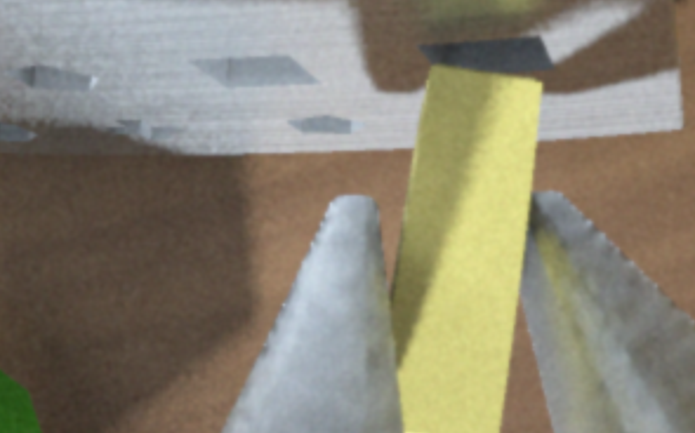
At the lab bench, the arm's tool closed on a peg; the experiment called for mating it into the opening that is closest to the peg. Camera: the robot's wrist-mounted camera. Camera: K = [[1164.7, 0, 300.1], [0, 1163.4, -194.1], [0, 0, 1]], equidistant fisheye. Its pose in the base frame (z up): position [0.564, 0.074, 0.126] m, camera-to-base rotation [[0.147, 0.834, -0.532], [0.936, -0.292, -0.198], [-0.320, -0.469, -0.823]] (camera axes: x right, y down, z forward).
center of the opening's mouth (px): (488, 58)
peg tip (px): (479, 92)
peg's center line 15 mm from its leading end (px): (454, 274)
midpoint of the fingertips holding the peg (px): (446, 232)
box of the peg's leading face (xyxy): [427, 63, 535, 117]
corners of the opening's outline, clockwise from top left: (416, 45), (540, 35), (555, 69), (442, 77)
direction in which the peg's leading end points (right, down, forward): [0.19, -0.77, 0.61]
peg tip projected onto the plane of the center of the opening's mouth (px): (479, 58)
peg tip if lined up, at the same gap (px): (489, 91)
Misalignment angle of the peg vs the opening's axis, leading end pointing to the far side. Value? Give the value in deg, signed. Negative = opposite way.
11
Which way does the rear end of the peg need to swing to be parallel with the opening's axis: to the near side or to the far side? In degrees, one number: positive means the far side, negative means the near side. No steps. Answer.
11
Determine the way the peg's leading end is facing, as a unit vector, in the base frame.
[-0.94, 0.28, -0.21]
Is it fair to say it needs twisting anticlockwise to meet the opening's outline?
Yes
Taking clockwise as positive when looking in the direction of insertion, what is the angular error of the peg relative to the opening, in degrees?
18°
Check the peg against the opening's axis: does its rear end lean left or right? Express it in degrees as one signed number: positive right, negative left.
-7
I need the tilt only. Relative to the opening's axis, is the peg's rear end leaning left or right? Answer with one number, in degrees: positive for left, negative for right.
7
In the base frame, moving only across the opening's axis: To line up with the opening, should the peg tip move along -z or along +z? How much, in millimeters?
0.0 mm
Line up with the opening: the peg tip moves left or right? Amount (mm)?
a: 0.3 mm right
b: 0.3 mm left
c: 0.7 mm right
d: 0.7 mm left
c
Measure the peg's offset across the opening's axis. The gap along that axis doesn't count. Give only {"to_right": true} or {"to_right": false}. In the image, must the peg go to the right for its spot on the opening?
{"to_right": true}
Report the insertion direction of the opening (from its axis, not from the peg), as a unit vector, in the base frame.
[-0.98, 0.20, 0.00]
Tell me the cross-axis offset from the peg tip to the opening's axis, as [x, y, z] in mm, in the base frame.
[0.1, 0.7, 0.0]
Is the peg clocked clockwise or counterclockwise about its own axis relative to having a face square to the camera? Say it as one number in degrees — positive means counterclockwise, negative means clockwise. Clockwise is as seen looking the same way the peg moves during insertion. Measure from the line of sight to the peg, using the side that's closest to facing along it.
-5
